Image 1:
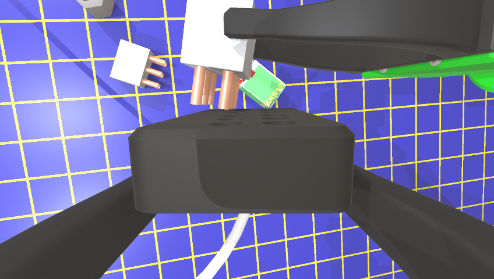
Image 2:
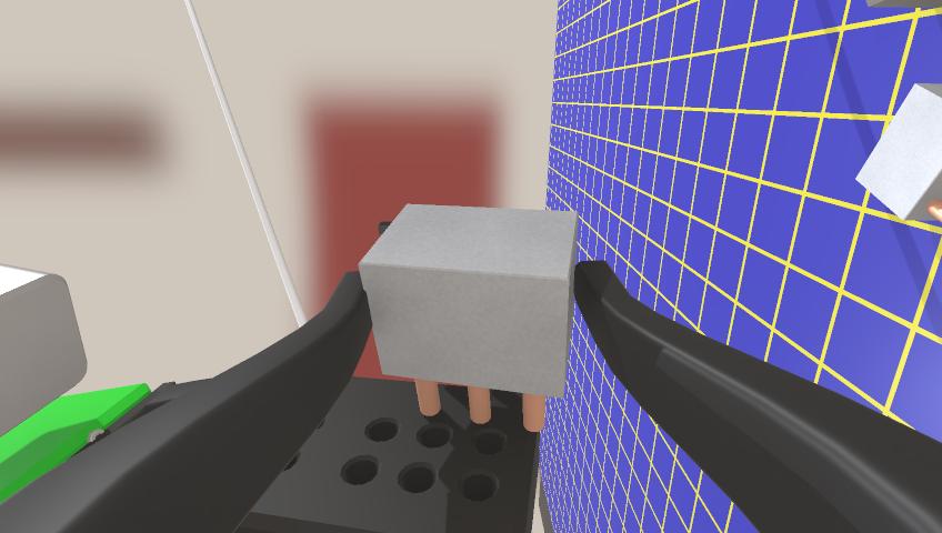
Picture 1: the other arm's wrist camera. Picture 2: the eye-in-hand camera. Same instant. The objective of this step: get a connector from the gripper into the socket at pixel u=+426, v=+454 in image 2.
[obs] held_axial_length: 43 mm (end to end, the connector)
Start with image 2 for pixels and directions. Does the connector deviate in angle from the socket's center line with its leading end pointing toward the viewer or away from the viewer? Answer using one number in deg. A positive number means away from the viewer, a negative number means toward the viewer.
10

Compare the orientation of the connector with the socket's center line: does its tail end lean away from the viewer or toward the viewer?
toward

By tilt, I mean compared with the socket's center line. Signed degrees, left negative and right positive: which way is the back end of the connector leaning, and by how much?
-2°

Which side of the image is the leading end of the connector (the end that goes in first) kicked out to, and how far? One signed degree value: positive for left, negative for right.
-2°

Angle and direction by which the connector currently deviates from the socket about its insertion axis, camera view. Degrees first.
3° clockwise

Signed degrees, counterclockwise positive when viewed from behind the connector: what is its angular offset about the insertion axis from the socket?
-3

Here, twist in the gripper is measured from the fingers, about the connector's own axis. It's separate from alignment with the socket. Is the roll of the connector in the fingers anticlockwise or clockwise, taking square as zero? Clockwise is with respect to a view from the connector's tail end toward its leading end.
clockwise

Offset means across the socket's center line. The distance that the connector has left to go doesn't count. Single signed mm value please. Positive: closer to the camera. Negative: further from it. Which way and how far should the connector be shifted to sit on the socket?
15

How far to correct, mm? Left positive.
14 mm

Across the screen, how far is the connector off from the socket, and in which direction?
14 mm to the right
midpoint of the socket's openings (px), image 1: (254, 110)
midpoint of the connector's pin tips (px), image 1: (215, 106)
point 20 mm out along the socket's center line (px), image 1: (254, 62)
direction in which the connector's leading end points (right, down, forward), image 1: [-0.16, 0.98, 0.16]
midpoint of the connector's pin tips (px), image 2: (486, 395)
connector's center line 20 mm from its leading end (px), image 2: (481, 329)
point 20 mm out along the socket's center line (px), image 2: (418, 373)
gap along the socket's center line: 2 mm
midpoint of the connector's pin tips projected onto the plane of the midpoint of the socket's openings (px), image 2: (486, 402)
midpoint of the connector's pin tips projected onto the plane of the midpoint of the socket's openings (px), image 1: (215, 110)

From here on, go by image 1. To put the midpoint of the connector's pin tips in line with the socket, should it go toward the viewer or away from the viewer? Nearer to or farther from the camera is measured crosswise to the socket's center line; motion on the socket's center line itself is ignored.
toward

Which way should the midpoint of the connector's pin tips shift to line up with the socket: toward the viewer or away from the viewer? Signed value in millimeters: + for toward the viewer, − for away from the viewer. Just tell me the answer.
11

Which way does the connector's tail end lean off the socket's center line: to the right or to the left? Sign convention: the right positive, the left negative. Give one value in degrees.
10
